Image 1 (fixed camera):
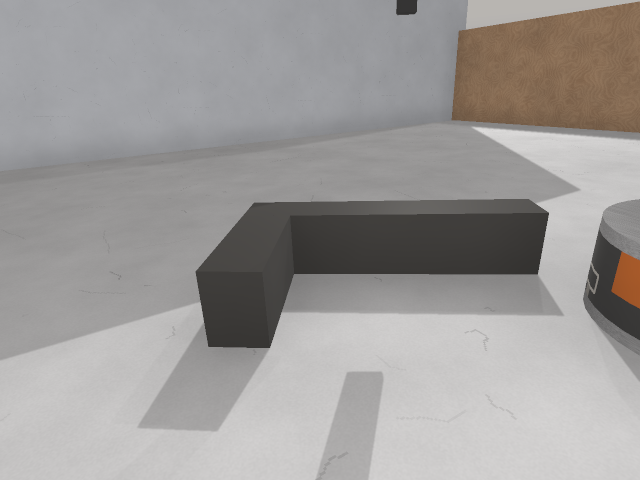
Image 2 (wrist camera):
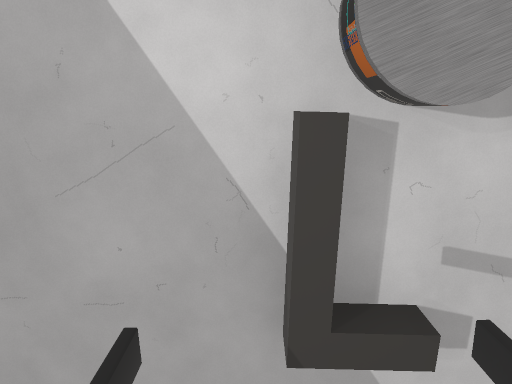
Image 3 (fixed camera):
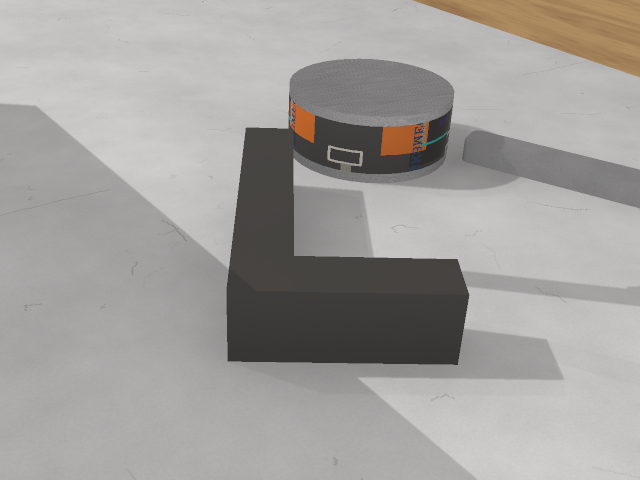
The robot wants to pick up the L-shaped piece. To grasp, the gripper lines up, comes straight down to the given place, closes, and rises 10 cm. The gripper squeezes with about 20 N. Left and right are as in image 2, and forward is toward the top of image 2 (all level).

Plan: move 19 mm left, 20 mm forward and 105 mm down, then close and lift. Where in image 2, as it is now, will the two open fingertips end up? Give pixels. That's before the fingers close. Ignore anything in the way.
(167, 179) and (321, 175)

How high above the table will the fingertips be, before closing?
12 mm

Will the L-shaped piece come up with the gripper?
No

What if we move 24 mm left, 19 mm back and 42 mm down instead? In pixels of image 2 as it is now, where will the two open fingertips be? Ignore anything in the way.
(117, 315) and (331, 310)
